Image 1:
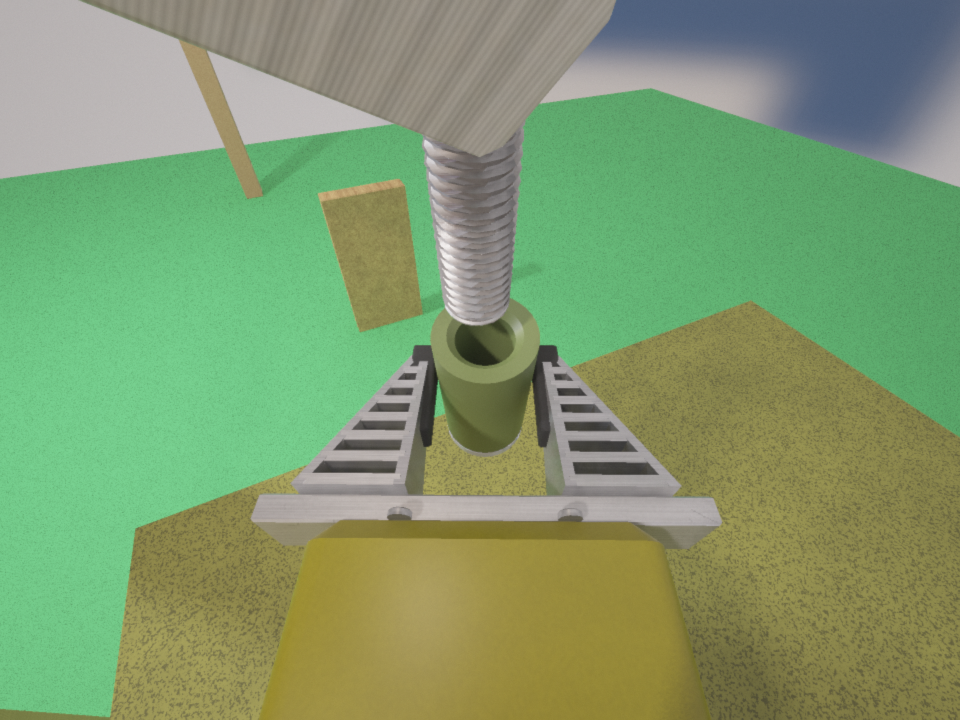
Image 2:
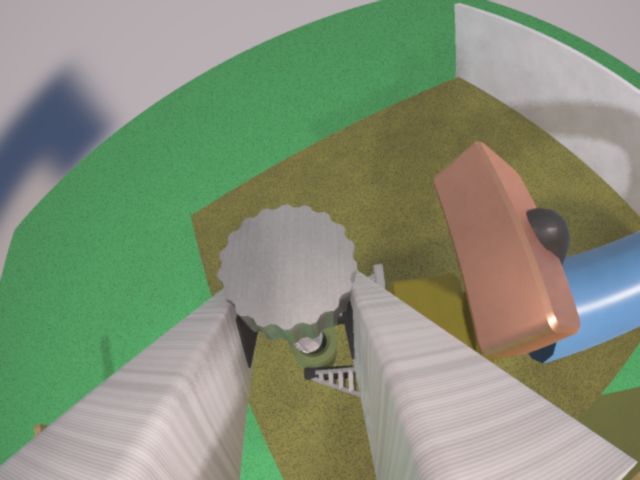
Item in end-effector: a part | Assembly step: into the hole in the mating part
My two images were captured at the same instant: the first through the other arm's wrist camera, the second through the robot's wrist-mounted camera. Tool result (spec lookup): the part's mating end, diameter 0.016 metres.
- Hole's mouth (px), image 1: (485, 335)
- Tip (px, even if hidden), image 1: (476, 300)
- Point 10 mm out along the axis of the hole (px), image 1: (485, 311)
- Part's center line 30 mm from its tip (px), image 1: (473, 189)
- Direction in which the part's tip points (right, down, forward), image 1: [0.01, 0.52, 0.86]
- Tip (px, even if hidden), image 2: (307, 338)
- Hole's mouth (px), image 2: (312, 339)
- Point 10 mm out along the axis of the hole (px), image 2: (311, 335)
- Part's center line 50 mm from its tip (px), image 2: (298, 308)
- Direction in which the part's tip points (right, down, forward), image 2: [0.03, 0.53, 0.84]
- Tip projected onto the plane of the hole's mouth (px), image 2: (309, 343)
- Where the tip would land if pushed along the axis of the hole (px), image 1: (477, 328)
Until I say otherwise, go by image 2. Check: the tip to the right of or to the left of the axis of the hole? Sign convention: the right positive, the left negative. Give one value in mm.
-2.0
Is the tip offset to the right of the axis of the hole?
No
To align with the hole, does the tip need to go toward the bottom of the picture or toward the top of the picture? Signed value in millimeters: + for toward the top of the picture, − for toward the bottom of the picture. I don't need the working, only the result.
2.1
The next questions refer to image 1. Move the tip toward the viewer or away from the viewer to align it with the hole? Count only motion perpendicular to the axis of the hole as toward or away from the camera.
Toward
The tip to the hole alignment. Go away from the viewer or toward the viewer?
Toward
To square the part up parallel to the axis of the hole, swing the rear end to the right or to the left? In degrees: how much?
0.0°
